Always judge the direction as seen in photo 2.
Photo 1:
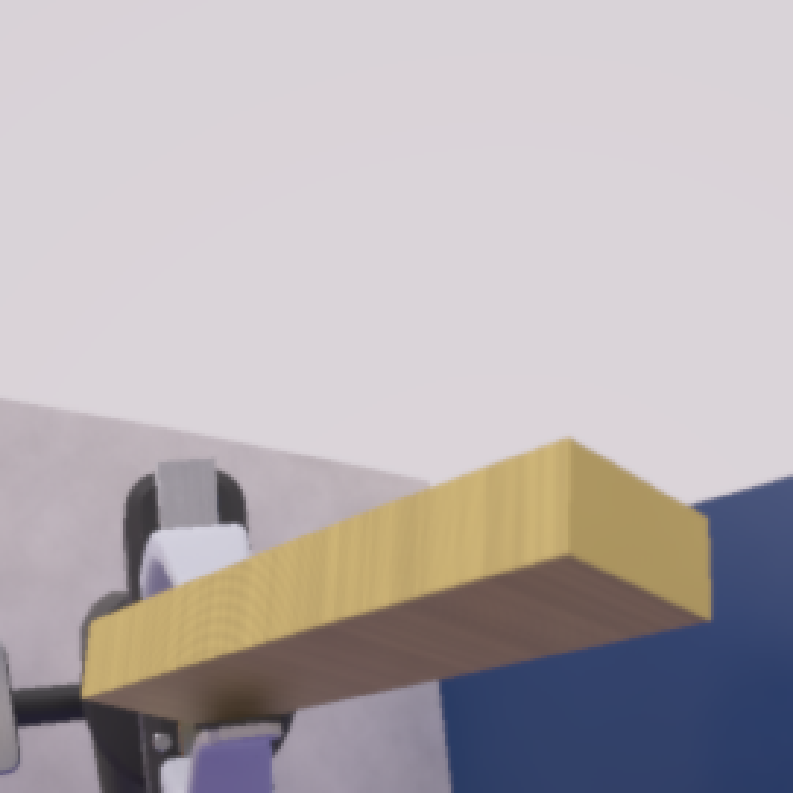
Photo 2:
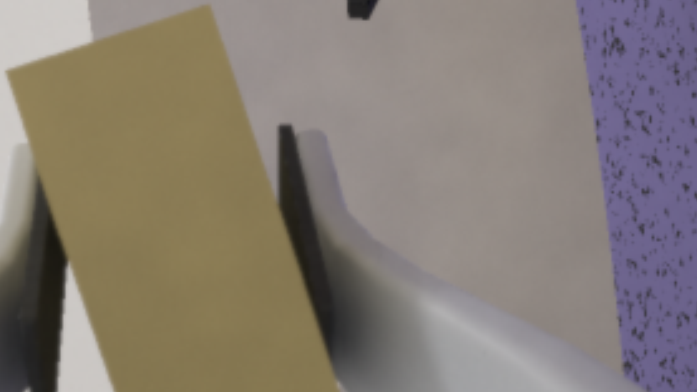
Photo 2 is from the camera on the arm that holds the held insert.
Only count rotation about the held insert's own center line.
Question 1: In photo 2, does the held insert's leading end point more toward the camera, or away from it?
Away

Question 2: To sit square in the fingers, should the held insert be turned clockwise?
Yes
